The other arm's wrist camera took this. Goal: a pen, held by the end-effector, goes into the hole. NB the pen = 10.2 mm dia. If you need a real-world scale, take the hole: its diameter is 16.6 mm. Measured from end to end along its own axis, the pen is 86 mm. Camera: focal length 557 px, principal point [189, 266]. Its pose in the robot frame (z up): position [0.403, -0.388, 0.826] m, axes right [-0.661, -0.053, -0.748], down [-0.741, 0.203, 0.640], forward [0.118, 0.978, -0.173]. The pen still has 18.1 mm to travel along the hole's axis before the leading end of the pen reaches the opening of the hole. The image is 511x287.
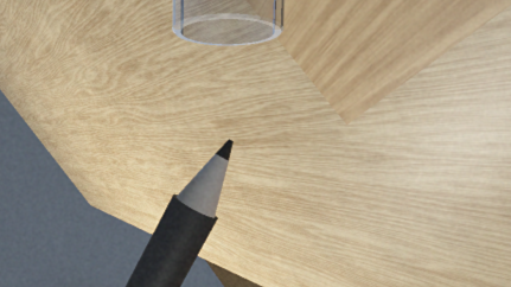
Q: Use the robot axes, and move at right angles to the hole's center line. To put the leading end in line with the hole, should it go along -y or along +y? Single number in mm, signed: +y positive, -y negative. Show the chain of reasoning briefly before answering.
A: Move right ≈ -1.2 mm, along [-0.69, -0.11, -0.72]
Move farther from the camera ≈ -6.4 mm, along [0.18, 0.93, -0.32]
y: -1.2 × -0.11 + -6.4 × 0.93 = -5.8 mm
=> -5.8

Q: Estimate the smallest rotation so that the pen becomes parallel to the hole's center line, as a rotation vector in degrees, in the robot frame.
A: [-1, -25, 13]

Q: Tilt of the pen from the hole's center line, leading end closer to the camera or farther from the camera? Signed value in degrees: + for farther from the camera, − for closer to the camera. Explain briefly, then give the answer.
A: If it were straight, the pen would be seen about 86° from end-on
It's seen about 91° from end-on
Its rear end leans 91 - 86 = 5° farther from the camera, so its leading end points closer to the camera
=> -5

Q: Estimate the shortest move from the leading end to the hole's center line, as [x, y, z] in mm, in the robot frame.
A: [-0.4, -5.9, 2.9]

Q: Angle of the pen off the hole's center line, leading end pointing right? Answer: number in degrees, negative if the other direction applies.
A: 27

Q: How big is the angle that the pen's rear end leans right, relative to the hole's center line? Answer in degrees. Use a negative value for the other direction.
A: -27

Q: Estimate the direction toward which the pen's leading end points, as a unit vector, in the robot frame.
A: [0.29, -0.44, -0.85]

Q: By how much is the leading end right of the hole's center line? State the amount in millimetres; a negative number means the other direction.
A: 1.2

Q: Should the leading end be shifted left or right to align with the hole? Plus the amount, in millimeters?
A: 1.2 mm left

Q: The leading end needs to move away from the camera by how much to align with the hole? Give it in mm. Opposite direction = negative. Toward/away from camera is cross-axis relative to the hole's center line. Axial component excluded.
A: -6.4

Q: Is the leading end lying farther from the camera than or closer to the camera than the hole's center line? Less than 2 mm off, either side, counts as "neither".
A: Farther
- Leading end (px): [231, 140]
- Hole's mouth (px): [227, 32]
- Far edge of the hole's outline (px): [227, 44]
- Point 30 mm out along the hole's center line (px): [223, 203]
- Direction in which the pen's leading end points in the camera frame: [0.47, -0.85, -0.25]
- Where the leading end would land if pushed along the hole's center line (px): [233, 41]
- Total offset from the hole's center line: 6.5 mm
